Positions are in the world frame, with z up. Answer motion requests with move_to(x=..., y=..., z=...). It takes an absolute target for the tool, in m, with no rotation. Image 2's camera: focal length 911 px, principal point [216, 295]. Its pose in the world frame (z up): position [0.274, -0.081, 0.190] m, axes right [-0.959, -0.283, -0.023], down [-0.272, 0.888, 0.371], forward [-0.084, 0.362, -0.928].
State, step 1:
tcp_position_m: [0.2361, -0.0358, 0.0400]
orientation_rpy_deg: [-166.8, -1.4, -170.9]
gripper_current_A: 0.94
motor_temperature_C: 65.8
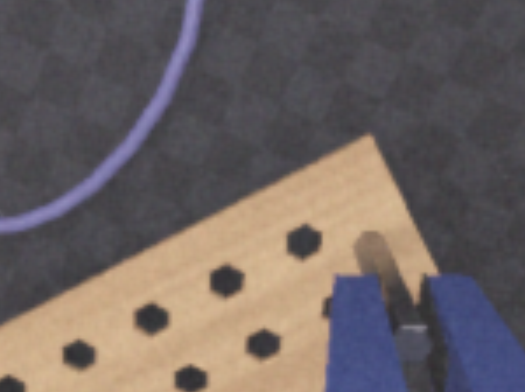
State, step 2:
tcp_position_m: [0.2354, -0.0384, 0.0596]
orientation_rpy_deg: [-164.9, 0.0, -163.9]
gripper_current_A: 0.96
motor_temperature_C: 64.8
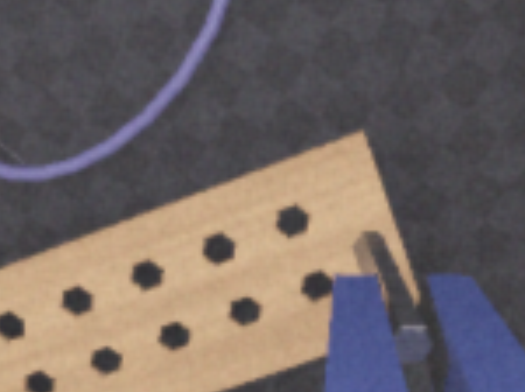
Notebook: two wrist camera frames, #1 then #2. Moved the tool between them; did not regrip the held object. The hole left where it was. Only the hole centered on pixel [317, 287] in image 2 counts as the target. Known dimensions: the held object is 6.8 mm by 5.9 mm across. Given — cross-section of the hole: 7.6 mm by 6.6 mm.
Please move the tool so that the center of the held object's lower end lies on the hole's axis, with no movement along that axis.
move_to(x=0.2376, y=-0.0206, z=0.0596)
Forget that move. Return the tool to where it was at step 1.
move_to(x=0.2361, y=-0.0358, z=0.0400)
